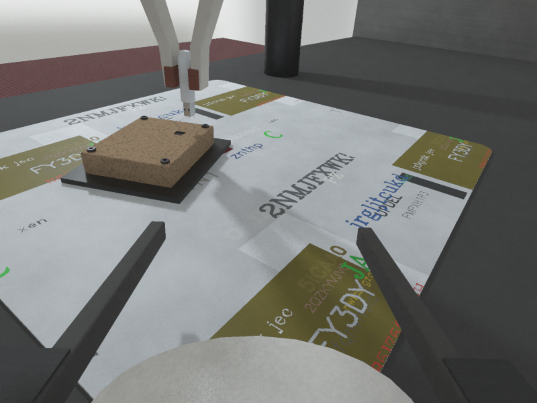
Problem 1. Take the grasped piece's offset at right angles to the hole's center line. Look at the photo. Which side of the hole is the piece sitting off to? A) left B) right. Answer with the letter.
B

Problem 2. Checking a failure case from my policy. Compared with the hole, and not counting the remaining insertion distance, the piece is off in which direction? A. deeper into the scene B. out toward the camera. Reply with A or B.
A

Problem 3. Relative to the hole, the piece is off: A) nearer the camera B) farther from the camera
B
